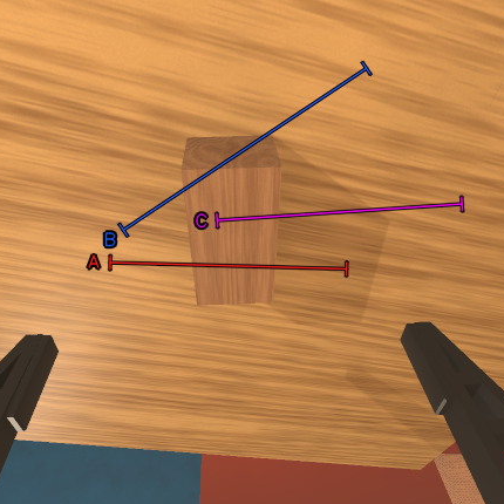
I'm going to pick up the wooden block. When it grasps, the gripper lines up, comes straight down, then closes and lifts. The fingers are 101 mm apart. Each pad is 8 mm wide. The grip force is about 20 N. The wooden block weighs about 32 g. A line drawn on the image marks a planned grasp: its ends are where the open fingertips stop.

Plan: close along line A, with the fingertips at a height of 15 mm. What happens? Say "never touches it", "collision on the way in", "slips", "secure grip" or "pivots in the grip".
secure grip
